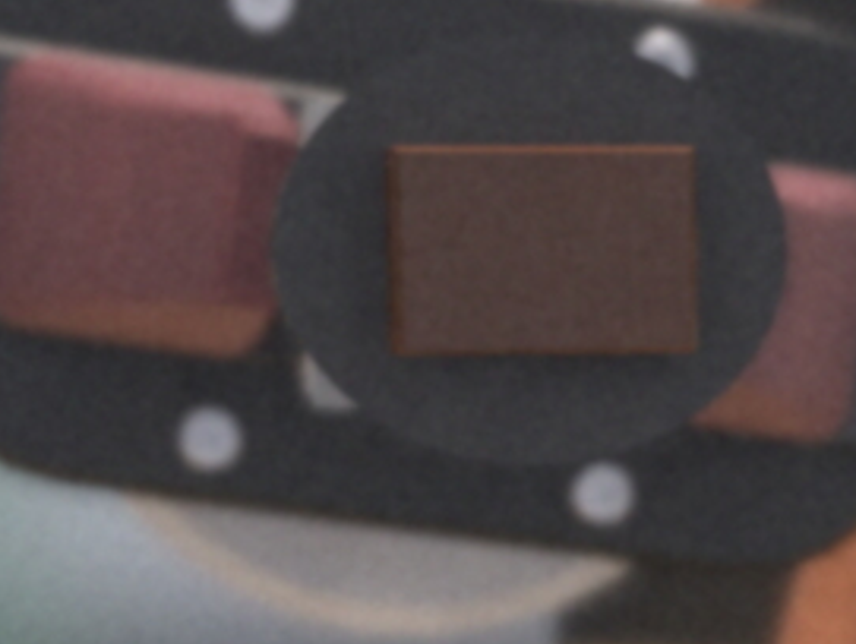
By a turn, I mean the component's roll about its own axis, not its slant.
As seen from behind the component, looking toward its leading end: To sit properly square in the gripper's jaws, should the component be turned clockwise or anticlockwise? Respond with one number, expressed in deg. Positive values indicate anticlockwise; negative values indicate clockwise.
8.8
